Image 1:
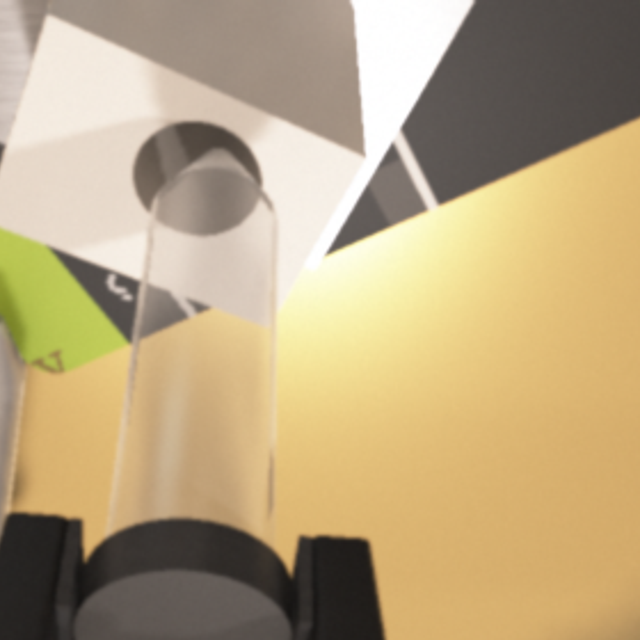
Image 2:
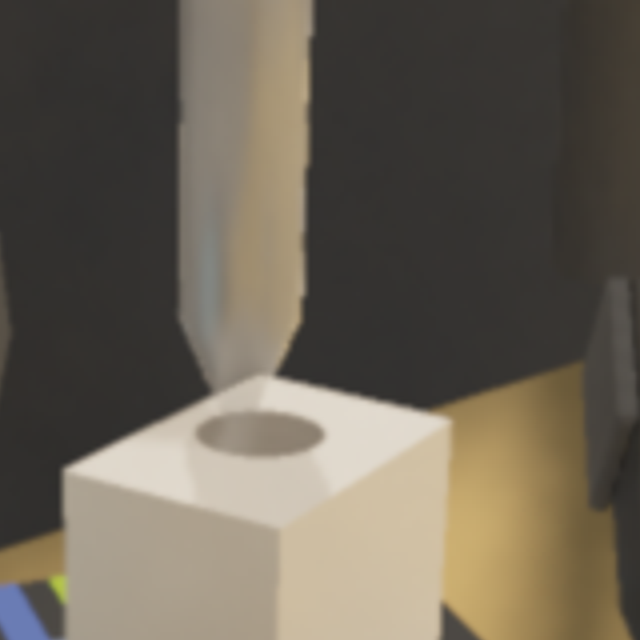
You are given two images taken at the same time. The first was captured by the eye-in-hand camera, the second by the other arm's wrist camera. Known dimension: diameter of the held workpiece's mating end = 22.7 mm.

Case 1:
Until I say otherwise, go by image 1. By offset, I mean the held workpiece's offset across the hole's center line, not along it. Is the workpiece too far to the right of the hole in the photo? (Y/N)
Y

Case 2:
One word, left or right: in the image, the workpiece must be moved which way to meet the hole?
left

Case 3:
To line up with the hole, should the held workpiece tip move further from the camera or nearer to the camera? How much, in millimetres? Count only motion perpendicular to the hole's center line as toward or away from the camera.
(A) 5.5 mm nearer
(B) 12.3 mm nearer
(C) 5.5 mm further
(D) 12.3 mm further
C

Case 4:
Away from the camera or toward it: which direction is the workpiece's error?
Toward the camera.
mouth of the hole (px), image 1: [197, 181]
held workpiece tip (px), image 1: [219, 161]
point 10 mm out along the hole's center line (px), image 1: [194, 211]
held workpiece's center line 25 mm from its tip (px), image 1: [213, 241]
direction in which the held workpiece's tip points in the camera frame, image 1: [-0.02, -0.77, 0.64]
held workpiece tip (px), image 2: [237, 416]
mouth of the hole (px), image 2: [260, 433]
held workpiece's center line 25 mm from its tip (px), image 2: [240, 291]
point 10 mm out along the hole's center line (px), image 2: [261, 383]
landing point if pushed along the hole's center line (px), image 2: [237, 423]
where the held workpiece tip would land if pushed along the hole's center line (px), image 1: [219, 157]
